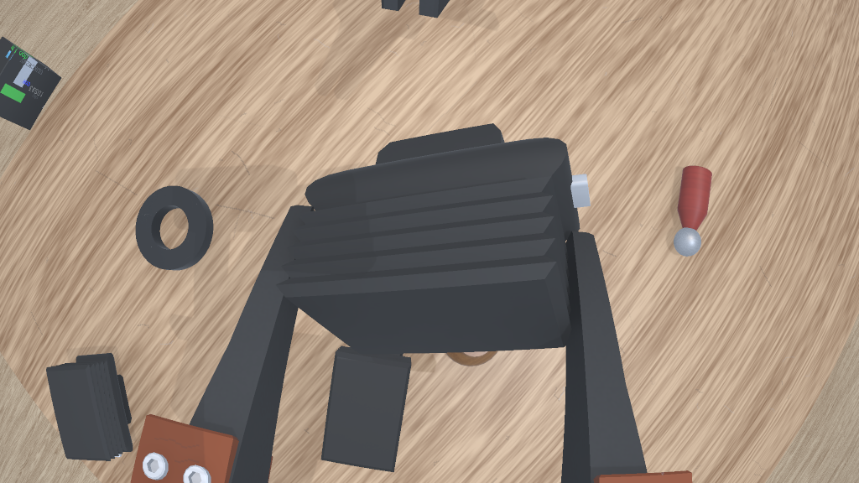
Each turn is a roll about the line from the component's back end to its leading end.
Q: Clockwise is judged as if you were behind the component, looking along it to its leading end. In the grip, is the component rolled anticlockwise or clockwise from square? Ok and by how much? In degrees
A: anticlockwise, 21°
